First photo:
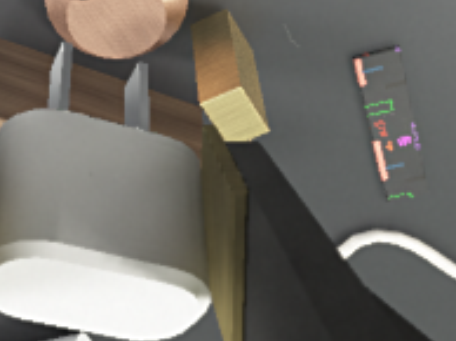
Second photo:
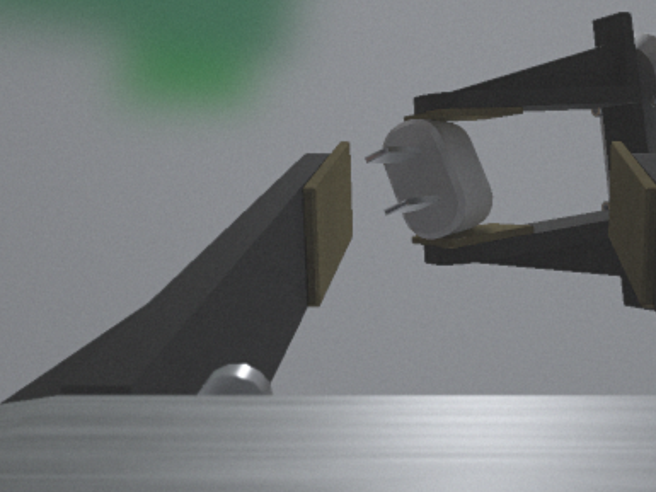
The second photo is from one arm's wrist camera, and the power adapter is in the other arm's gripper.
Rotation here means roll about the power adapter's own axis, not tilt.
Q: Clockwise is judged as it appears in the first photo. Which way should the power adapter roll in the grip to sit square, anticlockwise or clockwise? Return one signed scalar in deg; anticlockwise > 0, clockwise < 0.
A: +20
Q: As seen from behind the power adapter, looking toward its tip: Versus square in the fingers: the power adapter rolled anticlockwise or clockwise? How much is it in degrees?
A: 20° clockwise
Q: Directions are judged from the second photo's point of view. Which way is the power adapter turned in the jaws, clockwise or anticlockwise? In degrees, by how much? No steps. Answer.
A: 20° anticlockwise
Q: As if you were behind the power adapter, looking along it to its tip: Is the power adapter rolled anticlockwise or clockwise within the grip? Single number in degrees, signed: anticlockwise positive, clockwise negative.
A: -20
